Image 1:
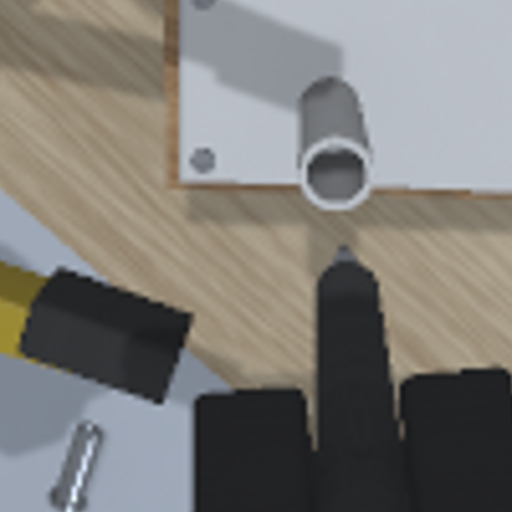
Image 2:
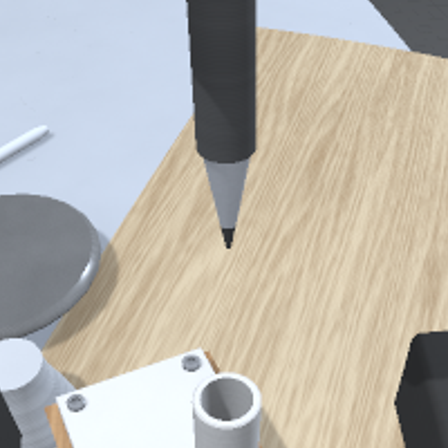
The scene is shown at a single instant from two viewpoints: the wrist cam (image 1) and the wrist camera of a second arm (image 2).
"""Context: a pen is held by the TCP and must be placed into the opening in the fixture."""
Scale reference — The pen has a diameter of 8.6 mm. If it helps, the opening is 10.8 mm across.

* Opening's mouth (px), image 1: (336,174)
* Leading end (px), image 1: (344,247)
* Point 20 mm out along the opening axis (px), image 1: (339,204)
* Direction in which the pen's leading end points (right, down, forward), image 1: [0.04, -0.43, 0.90]
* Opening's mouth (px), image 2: (226,398)
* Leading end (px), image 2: (228,246)
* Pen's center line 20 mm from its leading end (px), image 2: (226,143)
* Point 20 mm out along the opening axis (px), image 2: (225,332)
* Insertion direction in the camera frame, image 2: [0.09, 0.62, 0.78]
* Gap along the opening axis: 40.3 mm
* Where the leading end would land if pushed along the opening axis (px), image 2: (230,396)
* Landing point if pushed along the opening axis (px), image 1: (337,179)

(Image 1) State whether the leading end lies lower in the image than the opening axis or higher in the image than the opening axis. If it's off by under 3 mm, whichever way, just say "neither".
neither
